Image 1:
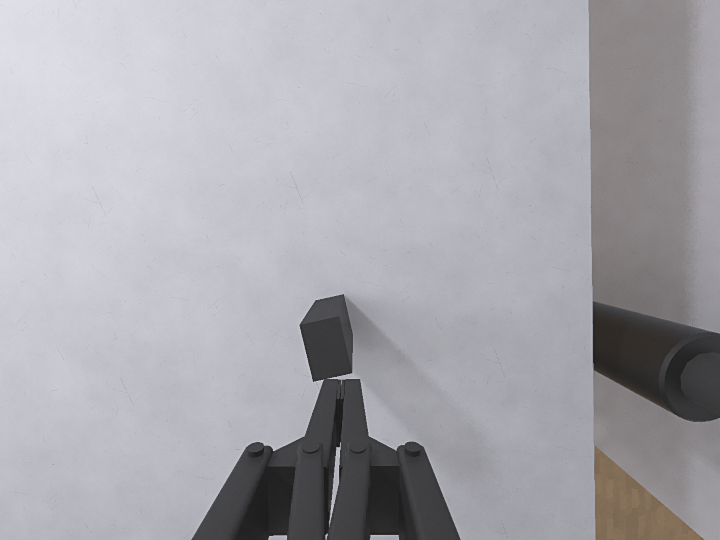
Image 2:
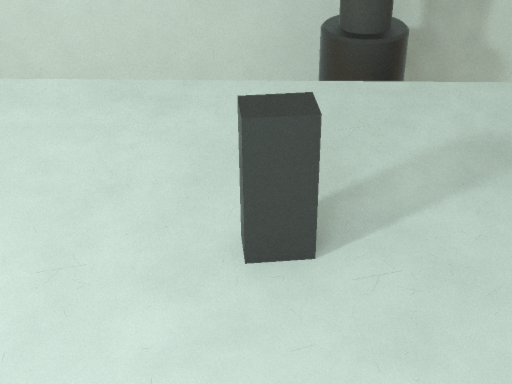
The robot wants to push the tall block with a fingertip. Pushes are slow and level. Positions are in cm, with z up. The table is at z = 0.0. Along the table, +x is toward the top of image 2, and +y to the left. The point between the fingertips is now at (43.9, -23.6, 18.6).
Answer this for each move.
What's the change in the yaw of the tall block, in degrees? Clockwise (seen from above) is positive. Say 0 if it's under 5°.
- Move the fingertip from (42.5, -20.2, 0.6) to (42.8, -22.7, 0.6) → 13
